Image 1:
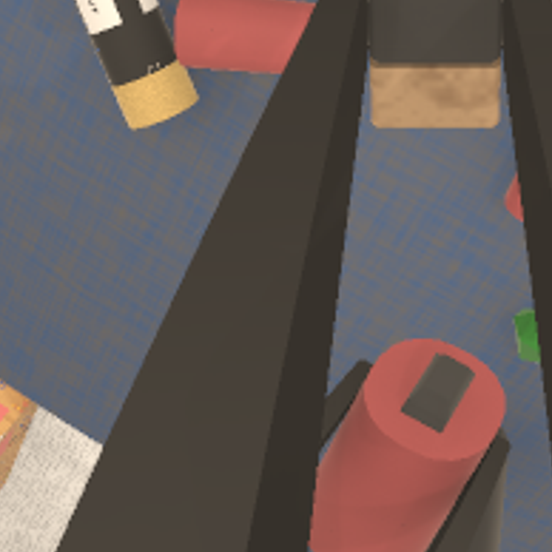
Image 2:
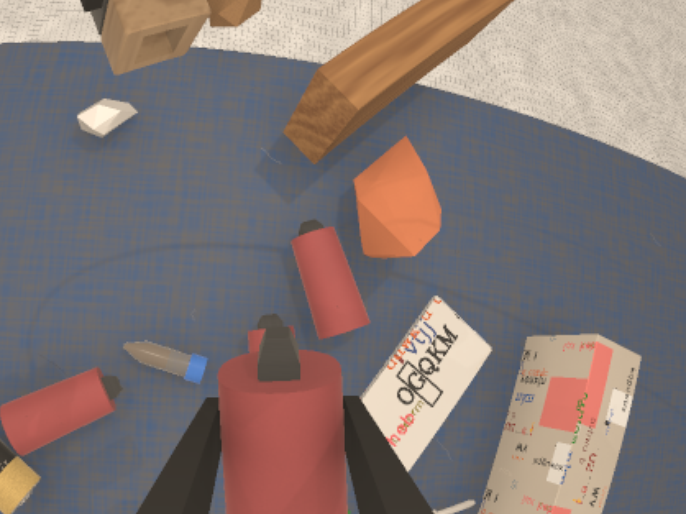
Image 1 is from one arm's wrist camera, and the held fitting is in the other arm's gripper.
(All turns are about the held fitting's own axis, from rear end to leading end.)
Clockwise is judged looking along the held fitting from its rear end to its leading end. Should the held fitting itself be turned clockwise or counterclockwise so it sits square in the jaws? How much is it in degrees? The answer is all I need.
0 deg
